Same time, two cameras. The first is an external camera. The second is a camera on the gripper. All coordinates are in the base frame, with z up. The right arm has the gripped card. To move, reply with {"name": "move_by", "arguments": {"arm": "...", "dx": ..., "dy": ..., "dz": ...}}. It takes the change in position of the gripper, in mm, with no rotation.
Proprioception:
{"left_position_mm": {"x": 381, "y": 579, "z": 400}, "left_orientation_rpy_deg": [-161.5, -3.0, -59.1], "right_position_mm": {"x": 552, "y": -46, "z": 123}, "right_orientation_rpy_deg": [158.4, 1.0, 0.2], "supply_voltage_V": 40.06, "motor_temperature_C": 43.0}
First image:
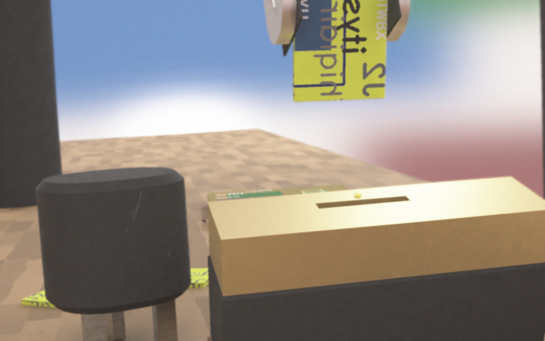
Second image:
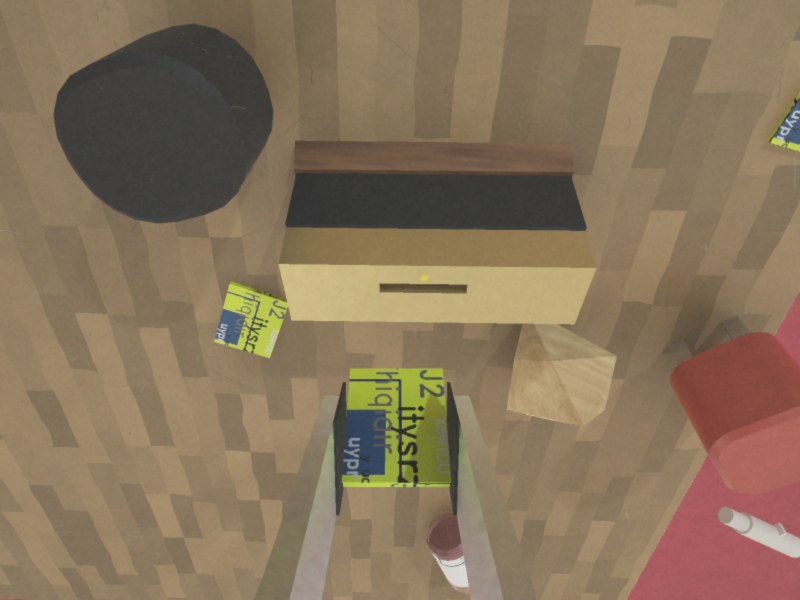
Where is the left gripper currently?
{"x": 381, "y": 579, "z": 400}
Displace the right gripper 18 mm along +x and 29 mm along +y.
{"name": "move_by", "arguments": {"arm": "right", "dx": 18, "dy": 29, "dz": 0}}
